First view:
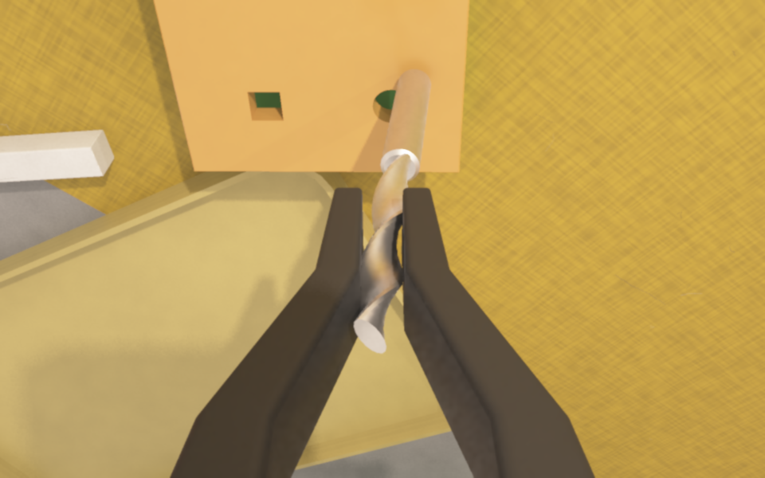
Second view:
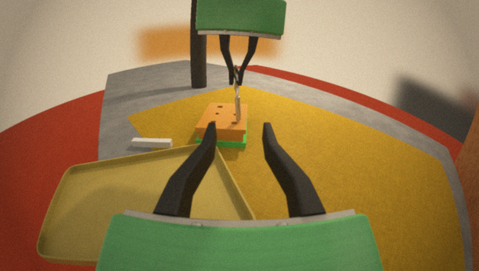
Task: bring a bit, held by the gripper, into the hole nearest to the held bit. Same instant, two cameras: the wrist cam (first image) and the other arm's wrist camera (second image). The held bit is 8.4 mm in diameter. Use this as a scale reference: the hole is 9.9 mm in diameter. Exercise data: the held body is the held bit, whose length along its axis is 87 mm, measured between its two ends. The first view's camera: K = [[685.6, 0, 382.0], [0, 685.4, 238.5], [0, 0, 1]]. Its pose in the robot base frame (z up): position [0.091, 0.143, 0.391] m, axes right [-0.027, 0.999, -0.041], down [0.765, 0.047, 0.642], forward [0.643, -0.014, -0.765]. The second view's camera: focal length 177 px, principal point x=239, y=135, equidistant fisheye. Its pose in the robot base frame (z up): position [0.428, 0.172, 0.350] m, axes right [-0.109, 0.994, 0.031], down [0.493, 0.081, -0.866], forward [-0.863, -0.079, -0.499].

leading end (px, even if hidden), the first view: x=414, y=82
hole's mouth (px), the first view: x=391, y=106
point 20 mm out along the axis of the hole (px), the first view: x=388, y=147
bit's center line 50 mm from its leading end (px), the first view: x=394, y=198
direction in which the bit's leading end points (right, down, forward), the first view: [0.12, -0.64, 0.76]
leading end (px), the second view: x=238, y=119
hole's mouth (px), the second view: x=234, y=123
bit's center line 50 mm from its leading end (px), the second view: x=236, y=89
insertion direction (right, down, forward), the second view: [-0.03, 0.87, 0.50]
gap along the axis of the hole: 0.002 m
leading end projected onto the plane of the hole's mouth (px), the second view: x=238, y=121
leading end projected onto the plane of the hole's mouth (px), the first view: x=414, y=79
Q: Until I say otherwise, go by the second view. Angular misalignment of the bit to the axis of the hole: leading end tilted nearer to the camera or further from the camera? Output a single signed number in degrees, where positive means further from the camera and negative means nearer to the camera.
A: -1
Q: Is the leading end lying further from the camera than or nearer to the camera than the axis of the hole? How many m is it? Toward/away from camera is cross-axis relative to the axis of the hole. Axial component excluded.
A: further, 0.008 m
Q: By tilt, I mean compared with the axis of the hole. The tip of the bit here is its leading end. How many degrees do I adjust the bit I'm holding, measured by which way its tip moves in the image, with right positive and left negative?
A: -4°
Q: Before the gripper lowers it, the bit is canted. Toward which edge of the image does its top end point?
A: Left
